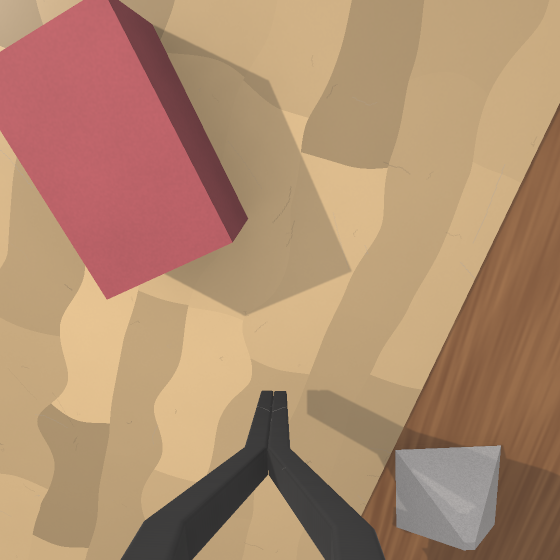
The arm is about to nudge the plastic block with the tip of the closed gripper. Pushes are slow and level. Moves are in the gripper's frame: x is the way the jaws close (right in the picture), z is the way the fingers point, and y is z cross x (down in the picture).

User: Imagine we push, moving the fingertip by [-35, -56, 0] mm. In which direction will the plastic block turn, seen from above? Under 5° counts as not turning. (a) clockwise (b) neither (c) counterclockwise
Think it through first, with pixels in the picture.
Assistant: The push goes from [274, 404] to [148, 236].
In the picture, it goes mostly up.
The center of mass is at [130, 158].
The push's line passes left of the center of mass.
Pushing up, left of the center of mass, turns it clockwise.
Answer: a
